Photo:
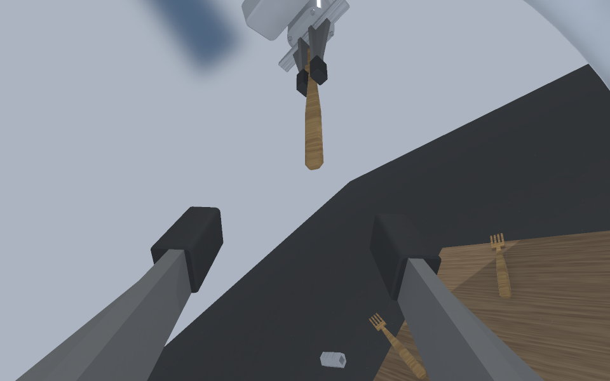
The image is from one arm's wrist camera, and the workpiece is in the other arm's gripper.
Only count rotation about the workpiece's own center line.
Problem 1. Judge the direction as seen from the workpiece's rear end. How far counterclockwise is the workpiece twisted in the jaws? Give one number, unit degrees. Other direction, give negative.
+27
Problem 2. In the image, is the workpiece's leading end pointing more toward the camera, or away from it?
Toward
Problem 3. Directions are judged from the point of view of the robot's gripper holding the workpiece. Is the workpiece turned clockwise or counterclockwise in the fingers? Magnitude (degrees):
27 degrees counterclockwise
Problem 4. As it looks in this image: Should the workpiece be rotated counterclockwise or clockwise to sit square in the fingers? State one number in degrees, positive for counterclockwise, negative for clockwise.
+27
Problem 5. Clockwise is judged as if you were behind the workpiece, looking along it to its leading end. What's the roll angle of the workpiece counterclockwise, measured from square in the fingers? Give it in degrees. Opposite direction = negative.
+27
